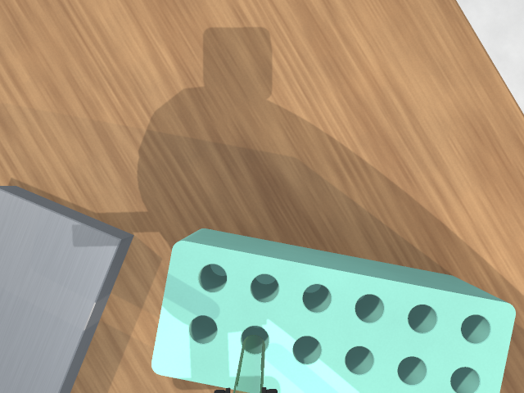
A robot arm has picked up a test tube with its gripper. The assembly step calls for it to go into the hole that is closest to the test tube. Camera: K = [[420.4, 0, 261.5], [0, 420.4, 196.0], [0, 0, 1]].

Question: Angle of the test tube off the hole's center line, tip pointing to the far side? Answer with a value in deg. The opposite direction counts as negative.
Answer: 0

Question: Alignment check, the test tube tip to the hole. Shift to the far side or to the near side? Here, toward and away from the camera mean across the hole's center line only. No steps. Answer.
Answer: Far side

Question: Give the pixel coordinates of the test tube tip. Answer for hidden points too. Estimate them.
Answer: [253, 345]

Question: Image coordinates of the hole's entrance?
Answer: [254, 340]

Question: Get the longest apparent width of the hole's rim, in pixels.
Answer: 28 px

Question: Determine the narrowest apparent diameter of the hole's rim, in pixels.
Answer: 28 px

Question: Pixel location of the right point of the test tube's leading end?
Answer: [264, 346]

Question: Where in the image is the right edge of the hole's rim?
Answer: [268, 342]

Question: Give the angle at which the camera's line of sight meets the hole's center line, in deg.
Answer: 20°

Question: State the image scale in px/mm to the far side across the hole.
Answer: 2.4

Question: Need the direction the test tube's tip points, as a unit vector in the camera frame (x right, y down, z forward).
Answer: [0.03, -0.02, 1.00]

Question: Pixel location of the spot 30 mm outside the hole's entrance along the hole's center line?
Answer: [250, 372]

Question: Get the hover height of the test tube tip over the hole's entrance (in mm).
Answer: 9.1 mm

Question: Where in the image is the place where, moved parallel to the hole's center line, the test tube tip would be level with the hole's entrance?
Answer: [255, 336]

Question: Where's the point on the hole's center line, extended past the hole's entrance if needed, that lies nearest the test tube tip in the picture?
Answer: [253, 348]
